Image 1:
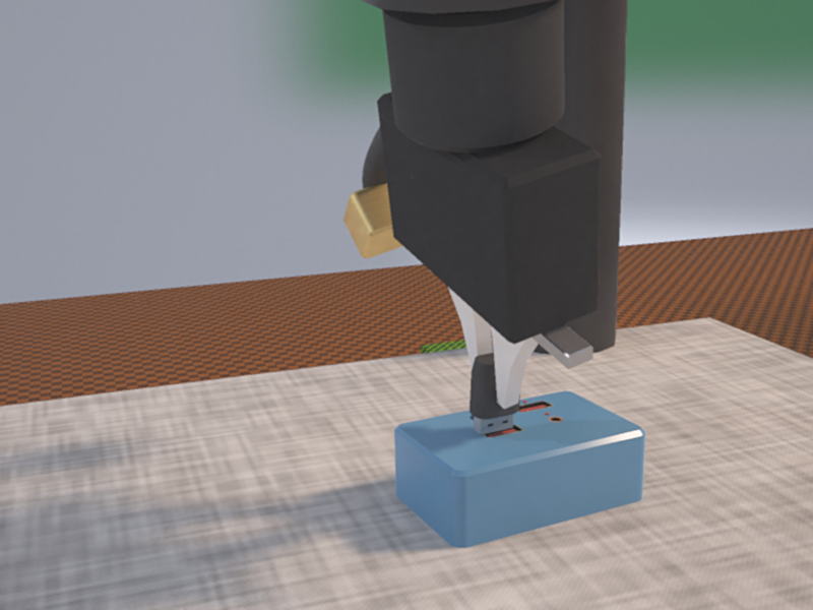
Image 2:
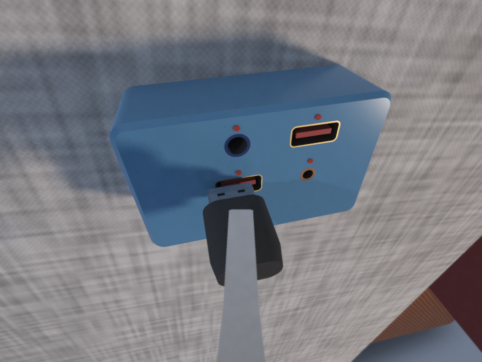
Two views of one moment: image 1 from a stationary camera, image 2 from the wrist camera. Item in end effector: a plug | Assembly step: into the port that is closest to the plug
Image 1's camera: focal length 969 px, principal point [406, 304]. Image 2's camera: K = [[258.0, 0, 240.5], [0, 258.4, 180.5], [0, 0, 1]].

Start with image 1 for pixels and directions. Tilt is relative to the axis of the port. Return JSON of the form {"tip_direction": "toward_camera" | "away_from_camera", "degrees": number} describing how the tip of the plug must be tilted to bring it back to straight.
{"tip_direction": "toward_camera", "degrees": 5.1}

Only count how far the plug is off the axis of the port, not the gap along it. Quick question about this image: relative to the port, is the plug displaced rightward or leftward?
It's displaced leftward.

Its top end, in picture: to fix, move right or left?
left

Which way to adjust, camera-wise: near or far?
Far.
